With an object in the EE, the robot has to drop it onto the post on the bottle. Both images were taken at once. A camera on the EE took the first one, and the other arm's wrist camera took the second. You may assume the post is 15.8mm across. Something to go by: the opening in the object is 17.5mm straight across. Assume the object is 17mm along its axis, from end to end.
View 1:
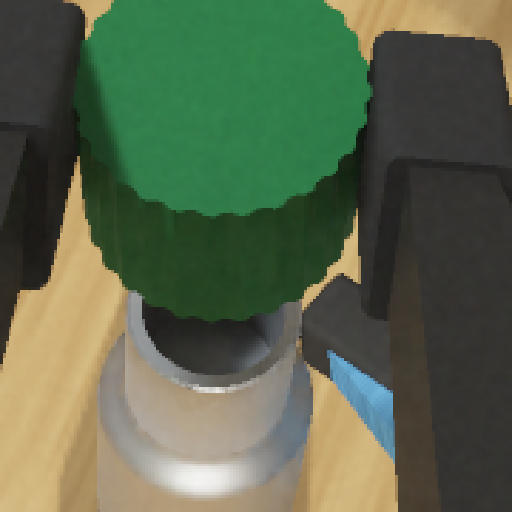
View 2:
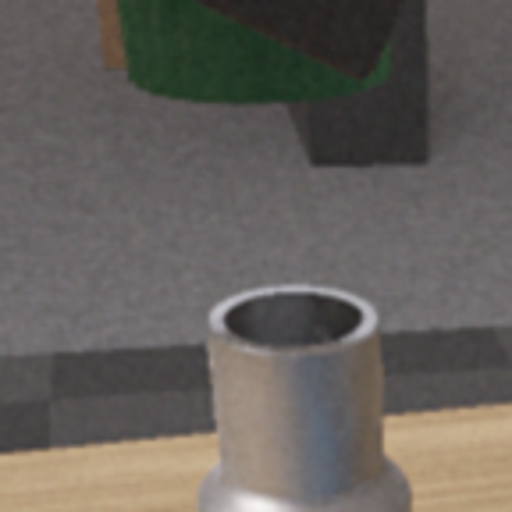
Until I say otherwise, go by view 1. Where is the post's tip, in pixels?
(214, 308)

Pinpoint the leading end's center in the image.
(221, 196)

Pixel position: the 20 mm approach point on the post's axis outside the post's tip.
(225, 197)

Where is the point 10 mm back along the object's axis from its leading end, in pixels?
(221, 132)

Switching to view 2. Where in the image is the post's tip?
(294, 317)

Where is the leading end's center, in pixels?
(262, 72)

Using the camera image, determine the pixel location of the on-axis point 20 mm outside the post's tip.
(279, 100)

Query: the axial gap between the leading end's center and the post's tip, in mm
22.3

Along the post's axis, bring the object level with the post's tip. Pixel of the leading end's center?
(279, 318)

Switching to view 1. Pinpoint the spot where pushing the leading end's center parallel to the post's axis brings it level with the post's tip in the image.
(209, 320)

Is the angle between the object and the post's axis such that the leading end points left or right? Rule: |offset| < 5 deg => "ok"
ok

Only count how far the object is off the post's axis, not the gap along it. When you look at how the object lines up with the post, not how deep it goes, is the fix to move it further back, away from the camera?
Yes

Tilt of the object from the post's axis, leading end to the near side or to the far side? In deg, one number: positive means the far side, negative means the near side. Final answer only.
+1
